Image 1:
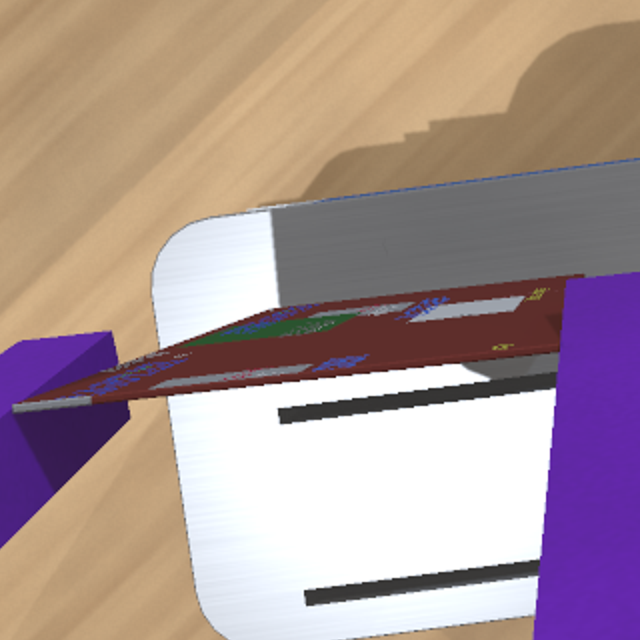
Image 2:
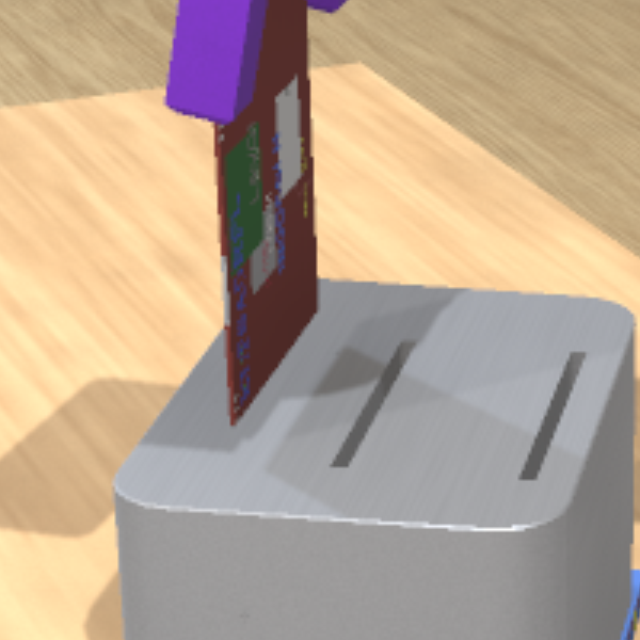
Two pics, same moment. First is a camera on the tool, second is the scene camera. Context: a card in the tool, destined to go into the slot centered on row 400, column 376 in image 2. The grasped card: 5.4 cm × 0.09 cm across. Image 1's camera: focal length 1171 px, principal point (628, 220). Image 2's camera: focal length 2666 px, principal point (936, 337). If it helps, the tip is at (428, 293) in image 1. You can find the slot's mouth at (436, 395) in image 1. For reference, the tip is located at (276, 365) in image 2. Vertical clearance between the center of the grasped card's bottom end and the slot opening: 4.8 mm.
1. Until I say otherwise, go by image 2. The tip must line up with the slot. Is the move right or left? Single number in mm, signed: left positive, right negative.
-17.4

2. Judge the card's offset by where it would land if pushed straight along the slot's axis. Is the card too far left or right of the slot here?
left

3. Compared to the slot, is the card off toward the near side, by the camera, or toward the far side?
Toward the far side, 6.5 mm.

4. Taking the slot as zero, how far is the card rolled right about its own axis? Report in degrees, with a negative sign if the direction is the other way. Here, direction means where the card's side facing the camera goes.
-1
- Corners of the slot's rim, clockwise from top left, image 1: (277, 408), (593, 366), (595, 383), (279, 425)
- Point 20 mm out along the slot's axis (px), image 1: (416, 419)
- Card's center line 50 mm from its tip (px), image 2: (264, 104)
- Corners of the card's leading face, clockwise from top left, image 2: (312, 312), (317, 313), (237, 423), (232, 423)
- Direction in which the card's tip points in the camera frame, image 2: [-0.05, 0.92, 0.39]
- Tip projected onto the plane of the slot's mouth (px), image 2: (277, 389)
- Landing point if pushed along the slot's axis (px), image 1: (432, 290)
